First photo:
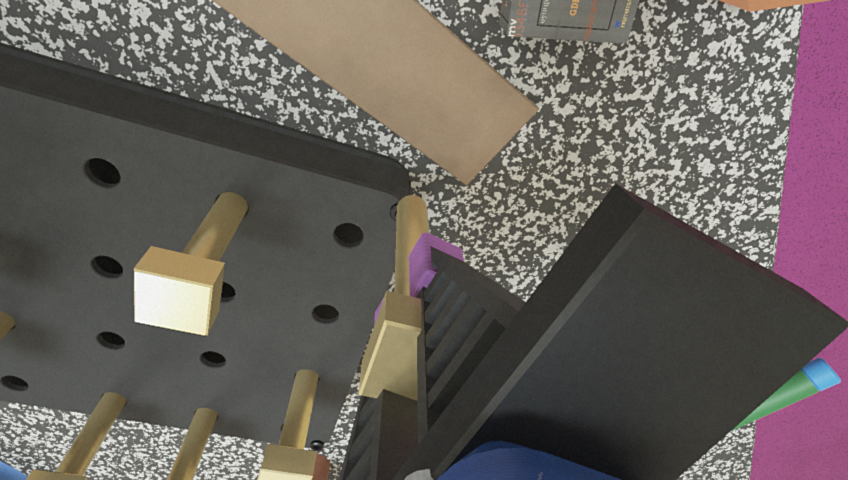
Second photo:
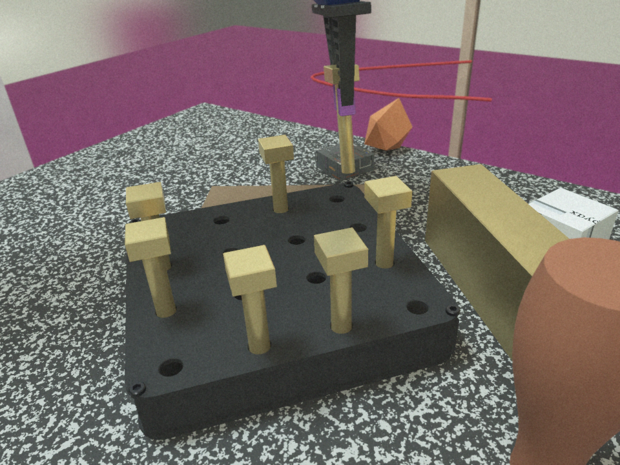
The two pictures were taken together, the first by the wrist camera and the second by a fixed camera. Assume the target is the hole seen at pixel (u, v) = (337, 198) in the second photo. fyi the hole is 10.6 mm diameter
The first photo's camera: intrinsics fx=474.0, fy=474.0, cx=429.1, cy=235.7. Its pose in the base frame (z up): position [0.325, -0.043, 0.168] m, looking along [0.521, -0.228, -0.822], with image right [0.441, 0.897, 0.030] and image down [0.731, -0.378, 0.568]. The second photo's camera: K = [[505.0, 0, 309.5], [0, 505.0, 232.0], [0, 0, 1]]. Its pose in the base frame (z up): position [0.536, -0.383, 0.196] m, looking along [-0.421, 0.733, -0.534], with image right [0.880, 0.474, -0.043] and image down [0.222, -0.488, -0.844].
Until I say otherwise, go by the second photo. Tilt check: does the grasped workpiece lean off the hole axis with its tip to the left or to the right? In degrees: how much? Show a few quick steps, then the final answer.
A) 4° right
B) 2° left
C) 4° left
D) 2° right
Tip at [348, 171]
30 mm back along its center line: [345, 130]
If it were straight, that would be at [348, 132]
The difference has a component of 2.9 px to the left
At about 1.44 px/mm, that's 2.9 / 1.44 = 2.0 mm
Its tail end leans asin(2.0 / 30) = 4° that way, so its tip points to the right
Answer: A

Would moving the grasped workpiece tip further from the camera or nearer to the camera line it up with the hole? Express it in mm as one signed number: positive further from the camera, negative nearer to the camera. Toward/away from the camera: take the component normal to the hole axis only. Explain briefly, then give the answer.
The second photo: tip at [348, 171], hole at [337, 198]
The first photo: tip at [411, 209], hole at [348, 235]
Let g be the gap along the axis, d the offset away from the second photo's camera, and s the offset to the right in the second photo
s ≈ 8.2 mm
In the second photo it looks 19.6 mm out along the axis: 0.88 g + 0.48 d - 0.01 s = 19.6
In the first photo it looks -12.3 mm out along the axis: 0.58 g - 0.74 d + 0.33 s = -12.3
Solving: g = 7.9 mm, d = 26.5 mm
Answer: -26.5

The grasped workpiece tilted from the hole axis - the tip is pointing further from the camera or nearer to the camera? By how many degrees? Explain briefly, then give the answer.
If it were straight, the grasped workpiece would be seen about 64° from end-on
It's seen about 71° from end-on
Its tail end leans 71 - 64 = 7° further from the camera, so its tip points nearer to the camera
Answer: nearer, 7°

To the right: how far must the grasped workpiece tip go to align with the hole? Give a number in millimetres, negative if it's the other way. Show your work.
Tip at [348, 171], hole at [337, 198]
Gap along the axis ≈ 8.0 mm
Pushed straight in, it lands at [348, 181]
Its miss has a component of 11.5 px to the right
Scale that way ≈ 1.41 px/mm
Offset = 11.5 / 1.41 = 8.2 mm
Answer: -8.2
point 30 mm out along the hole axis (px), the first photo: [337, 292]
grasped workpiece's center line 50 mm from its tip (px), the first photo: [415, 297]
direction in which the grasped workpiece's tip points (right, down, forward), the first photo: [-0.05, -0.45, 0.89]
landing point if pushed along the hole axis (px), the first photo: [411, 196]
